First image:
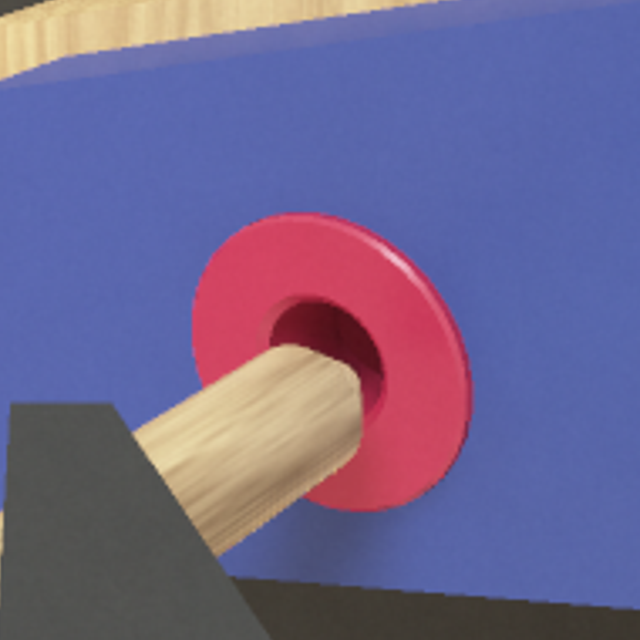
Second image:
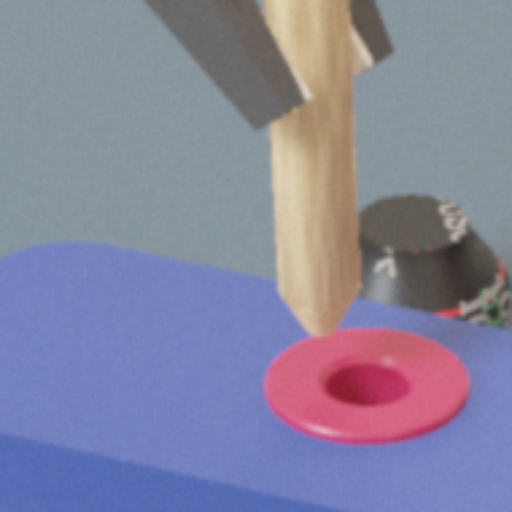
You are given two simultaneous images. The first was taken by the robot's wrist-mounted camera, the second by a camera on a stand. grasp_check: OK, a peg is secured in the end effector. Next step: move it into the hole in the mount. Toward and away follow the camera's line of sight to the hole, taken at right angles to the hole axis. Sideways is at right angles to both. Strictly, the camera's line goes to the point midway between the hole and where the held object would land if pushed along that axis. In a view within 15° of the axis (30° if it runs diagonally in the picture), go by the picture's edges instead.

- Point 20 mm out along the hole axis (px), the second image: (367, 240)

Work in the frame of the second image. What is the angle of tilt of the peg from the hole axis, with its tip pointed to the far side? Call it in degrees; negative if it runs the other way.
0
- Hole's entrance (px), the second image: (367, 380)
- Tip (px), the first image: (339, 384)
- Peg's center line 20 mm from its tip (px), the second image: (315, 188)
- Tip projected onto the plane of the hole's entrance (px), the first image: (380, 357)
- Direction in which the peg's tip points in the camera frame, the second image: [0.01, 0.83, 0.56]
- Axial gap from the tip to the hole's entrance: 6.4 mm
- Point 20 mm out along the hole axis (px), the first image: (183, 453)
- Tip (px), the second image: (321, 329)

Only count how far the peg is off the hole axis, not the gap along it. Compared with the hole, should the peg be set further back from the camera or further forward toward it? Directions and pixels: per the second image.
Further forward

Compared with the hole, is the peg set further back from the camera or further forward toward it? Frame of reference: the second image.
Further back

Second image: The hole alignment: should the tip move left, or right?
Right
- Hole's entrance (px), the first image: (319, 365)

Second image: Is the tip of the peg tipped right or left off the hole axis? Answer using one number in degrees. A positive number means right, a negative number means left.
2

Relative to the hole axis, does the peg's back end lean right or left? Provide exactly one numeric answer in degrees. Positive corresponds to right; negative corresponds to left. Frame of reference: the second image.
-2
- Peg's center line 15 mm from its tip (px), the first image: (239, 450)
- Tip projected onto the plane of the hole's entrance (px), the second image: (321, 373)
